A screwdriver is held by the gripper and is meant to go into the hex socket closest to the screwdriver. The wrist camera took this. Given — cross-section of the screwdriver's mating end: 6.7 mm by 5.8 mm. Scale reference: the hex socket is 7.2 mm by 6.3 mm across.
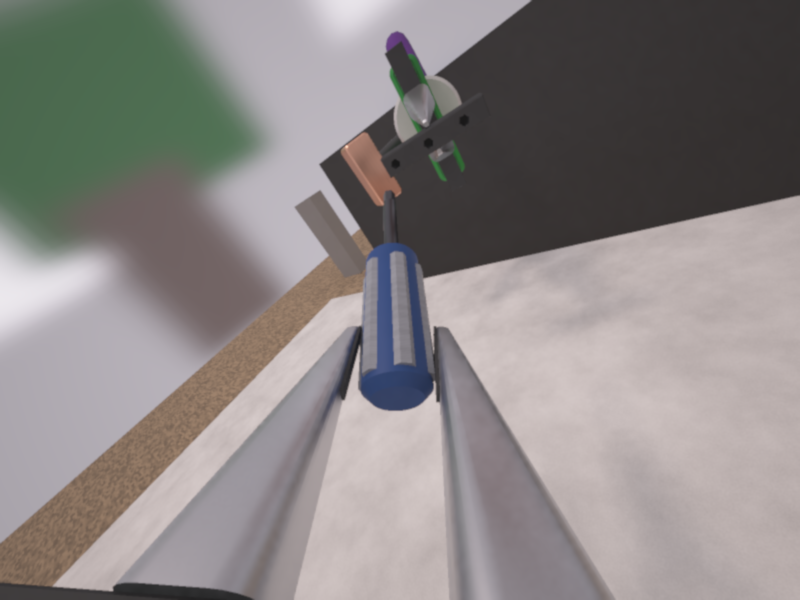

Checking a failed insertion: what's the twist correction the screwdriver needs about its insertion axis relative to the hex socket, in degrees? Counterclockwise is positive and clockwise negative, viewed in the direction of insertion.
21°
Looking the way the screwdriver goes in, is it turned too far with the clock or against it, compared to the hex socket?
With it
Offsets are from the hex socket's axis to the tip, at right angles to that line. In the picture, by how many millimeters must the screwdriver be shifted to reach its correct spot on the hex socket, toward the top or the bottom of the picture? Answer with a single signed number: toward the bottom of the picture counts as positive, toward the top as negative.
-1.6 mm
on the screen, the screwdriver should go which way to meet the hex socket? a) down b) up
b
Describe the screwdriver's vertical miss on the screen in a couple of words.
Too far down
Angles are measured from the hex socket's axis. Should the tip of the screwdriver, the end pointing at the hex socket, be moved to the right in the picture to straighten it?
Yes
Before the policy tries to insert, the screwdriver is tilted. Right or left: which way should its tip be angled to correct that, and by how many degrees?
Right, 5 degrees
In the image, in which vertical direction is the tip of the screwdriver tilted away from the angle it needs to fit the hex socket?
Up
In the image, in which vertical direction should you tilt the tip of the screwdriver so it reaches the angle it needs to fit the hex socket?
Down
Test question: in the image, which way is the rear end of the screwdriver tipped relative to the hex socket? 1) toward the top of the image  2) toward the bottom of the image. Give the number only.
2
